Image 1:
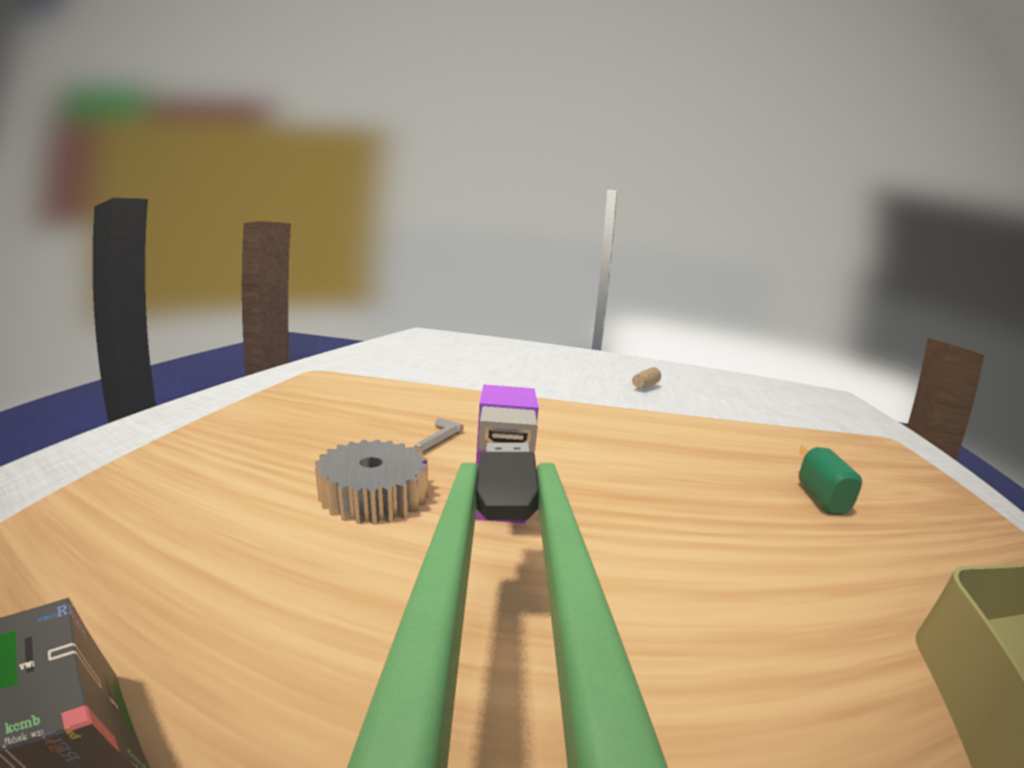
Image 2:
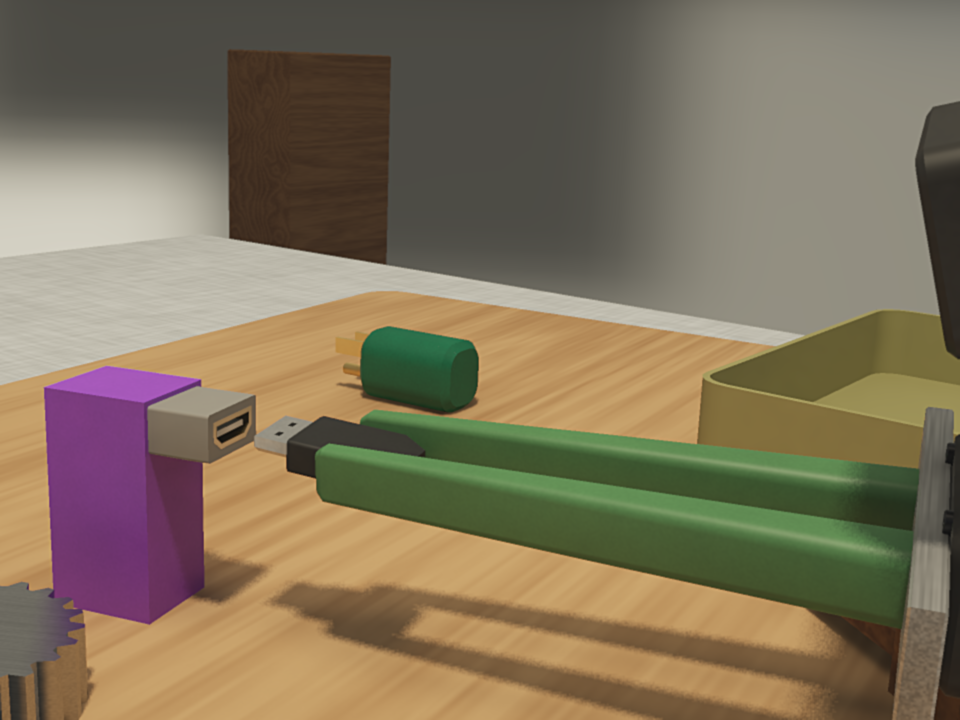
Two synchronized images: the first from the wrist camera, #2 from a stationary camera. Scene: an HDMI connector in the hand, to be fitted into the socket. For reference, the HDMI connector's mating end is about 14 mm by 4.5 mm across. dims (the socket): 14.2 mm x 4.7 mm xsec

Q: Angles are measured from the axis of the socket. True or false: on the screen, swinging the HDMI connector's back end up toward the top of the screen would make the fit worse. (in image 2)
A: False
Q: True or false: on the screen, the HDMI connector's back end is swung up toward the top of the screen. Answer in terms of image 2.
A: False
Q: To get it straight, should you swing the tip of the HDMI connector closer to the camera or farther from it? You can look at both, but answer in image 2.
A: farther
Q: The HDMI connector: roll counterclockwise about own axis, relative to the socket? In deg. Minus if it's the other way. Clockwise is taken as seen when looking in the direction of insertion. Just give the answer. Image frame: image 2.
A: 5
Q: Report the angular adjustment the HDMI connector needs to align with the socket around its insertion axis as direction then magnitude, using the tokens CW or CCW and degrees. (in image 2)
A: CW 5
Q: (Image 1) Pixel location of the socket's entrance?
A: [507, 437]
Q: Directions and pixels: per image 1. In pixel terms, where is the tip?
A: [507, 448]
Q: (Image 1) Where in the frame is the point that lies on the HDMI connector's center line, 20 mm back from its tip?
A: [507, 479]
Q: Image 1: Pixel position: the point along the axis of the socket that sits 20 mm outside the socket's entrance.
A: [507, 461]
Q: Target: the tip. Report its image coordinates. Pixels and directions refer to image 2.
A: [269, 434]
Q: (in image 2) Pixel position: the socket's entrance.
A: [232, 428]
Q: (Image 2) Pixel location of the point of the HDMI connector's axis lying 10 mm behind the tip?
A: [307, 443]
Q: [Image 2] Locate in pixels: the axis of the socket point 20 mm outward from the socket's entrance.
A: [309, 440]
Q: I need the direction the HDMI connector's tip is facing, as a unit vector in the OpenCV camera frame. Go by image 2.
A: [-0.93, -0.19, 0.31]
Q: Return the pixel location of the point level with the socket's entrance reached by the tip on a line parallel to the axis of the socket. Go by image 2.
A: [232, 428]
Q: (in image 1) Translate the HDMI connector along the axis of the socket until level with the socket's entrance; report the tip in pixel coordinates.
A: [507, 437]
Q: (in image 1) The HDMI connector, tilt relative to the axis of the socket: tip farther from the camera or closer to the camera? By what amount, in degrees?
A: 5° closer
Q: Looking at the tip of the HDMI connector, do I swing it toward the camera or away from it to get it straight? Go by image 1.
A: Away
